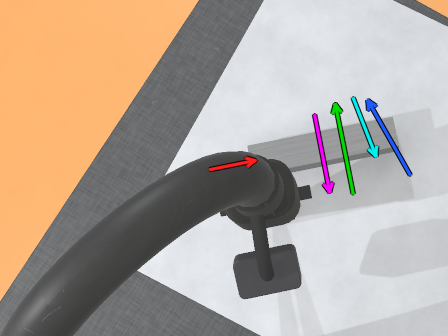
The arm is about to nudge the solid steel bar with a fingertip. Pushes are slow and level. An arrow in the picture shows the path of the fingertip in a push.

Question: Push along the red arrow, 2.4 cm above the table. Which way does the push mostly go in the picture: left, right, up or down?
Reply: right

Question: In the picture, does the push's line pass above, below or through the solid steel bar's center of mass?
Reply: Through it

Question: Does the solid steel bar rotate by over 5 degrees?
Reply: No.
